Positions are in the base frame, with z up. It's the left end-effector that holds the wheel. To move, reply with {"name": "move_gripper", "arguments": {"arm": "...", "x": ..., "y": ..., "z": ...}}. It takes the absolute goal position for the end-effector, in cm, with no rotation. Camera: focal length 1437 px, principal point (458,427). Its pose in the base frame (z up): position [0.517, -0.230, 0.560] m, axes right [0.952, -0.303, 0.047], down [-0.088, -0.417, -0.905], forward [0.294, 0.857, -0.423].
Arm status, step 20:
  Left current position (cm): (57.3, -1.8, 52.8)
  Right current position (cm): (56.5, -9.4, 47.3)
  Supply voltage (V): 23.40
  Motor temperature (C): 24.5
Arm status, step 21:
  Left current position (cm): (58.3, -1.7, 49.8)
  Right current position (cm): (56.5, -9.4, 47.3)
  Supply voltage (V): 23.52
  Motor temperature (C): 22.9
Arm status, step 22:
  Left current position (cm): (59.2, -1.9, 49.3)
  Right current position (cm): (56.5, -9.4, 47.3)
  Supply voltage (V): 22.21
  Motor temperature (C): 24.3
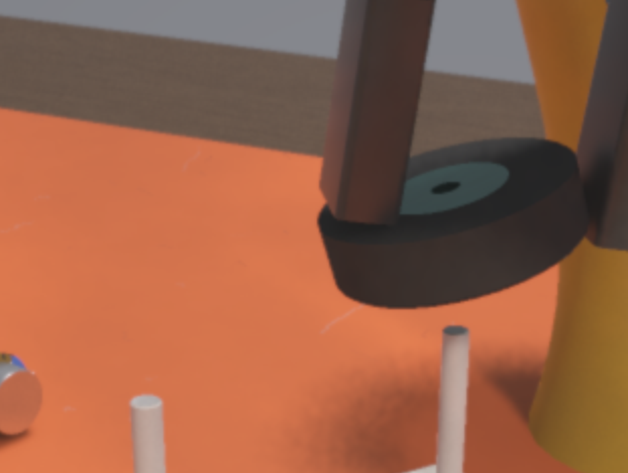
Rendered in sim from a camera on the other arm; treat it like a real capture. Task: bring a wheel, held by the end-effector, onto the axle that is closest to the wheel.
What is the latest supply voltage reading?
22.21 V
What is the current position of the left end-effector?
(59.2, -1.9, 49.3)
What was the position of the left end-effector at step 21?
(58.3, -1.7, 49.8)
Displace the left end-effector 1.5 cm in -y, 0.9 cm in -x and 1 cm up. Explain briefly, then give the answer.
Now at (59.2, -1.9, 49.3)
Move by (-0.9, -1.5, 1.0)
x: 59.2 - 0.9 = 58.3
y: -1.9 - 1.5 = -3.4
z: 49.3 + 1.0 = 50.3
Final answer: {"name": "move_gripper", "arguments": {"arm": "left", "x": 58.3, "y": -3.4, "z": 50.3}}
